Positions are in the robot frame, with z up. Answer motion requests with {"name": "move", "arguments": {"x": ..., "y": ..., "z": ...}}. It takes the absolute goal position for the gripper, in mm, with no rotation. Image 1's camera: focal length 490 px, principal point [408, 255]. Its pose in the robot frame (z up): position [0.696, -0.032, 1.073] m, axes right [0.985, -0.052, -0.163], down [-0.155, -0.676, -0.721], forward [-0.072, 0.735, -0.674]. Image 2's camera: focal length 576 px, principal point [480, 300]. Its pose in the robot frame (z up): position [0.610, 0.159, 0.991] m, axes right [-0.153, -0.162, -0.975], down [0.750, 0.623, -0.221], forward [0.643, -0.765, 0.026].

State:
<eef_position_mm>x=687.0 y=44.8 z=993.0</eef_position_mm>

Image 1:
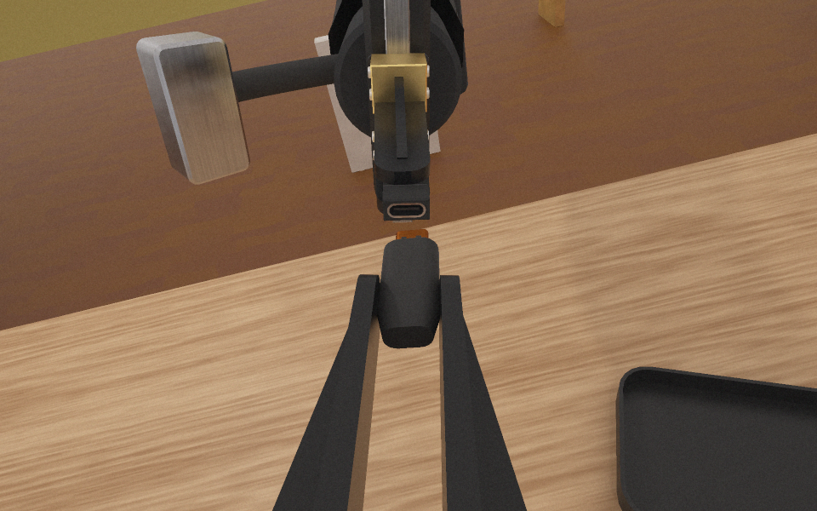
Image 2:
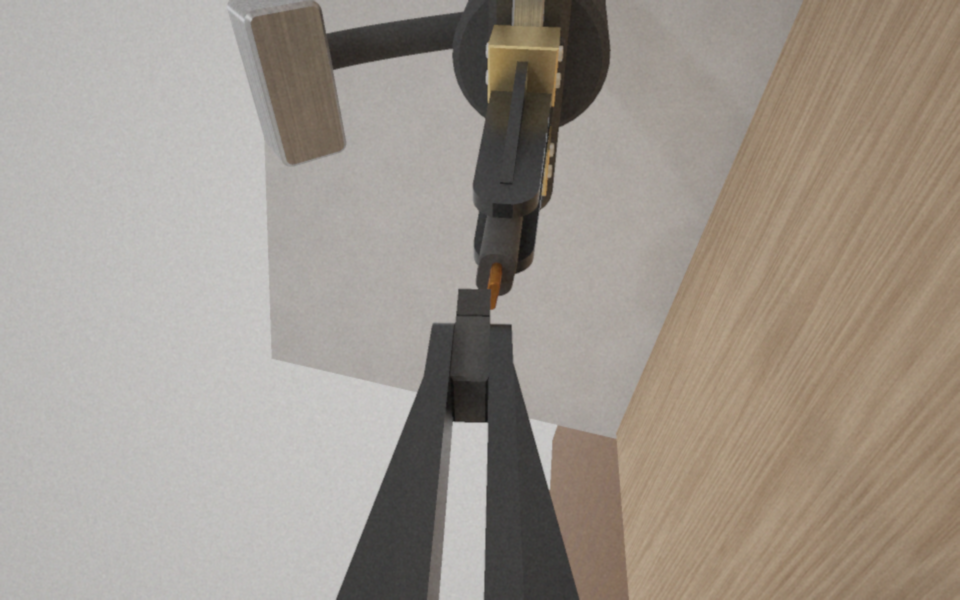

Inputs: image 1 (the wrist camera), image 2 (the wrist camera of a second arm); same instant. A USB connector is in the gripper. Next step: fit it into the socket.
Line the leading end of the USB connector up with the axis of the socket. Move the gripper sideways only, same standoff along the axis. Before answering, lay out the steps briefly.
Now at x=687.0 y=44.8 z=993.0
Move by x=-0.7 y=0.5 z=3.6
x: 687.0 - 0.7 = 686.3
y: 44.8 + 0.5 = 45.3
z: 993.0 + 3.6 = 996.6
=> {"name": "move", "arguments": {"x": 686.3, "y": 45.3, "z": 996.6}}
